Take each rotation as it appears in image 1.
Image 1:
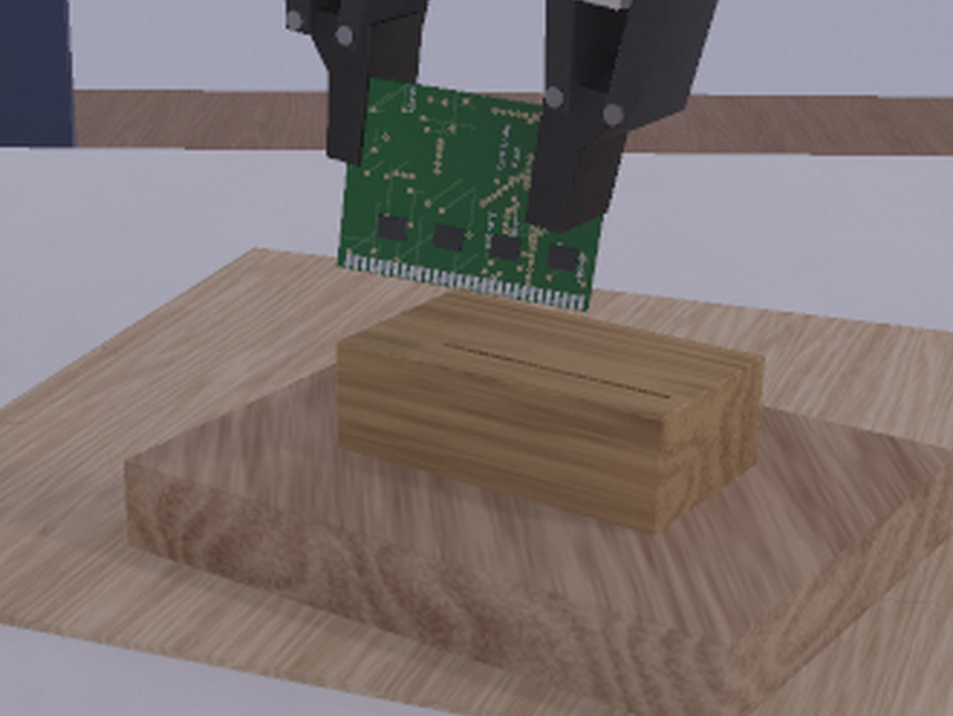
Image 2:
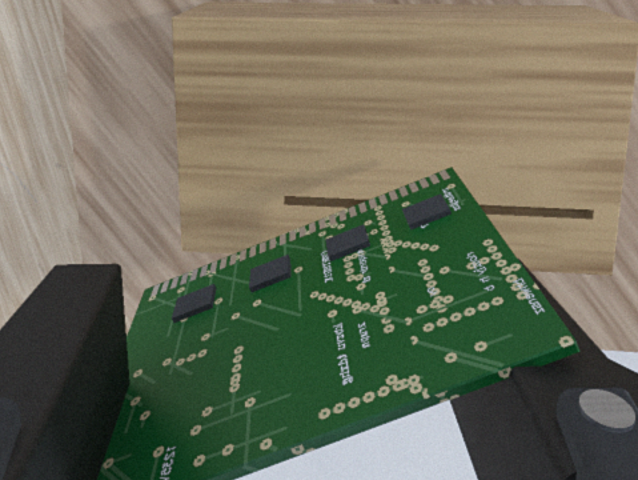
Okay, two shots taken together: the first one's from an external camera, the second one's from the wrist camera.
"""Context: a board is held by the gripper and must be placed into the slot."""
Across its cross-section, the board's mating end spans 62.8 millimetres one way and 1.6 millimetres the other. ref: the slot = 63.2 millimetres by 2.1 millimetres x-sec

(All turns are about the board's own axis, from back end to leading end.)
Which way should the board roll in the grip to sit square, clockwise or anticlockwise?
Clockwise

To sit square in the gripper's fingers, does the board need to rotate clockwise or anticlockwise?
Clockwise
